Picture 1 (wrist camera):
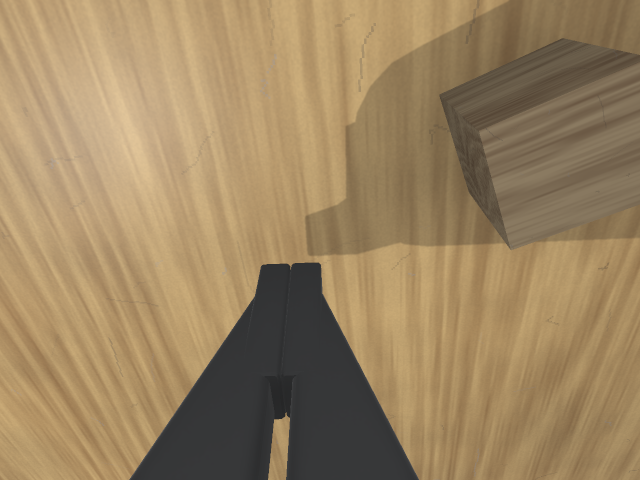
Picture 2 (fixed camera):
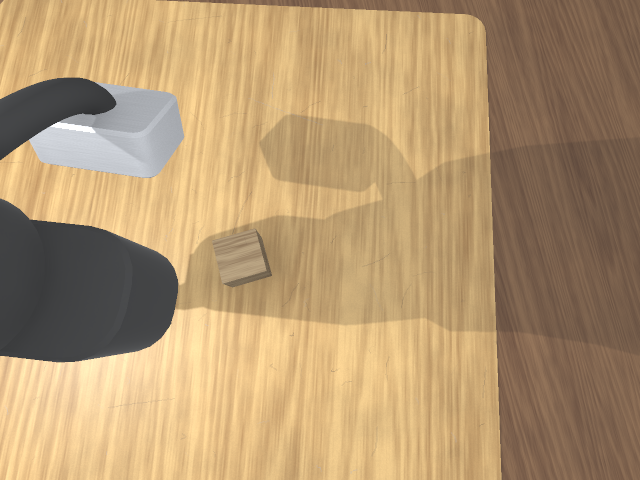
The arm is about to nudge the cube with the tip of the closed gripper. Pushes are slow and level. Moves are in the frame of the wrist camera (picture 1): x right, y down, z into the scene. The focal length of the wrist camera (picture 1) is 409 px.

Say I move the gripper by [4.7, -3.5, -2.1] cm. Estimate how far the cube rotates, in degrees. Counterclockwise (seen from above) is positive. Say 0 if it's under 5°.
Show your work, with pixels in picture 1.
The push goes from [292, 283] to [502, 134].
In picture 1, it goes mostly right.
The center of mass is at [537, 141]. Projected to the push's height, it's at [544, 146].
The push's line passes above the center of mass.
Pushing right, above the center of mass, turns it clockwise.
Answer: -25
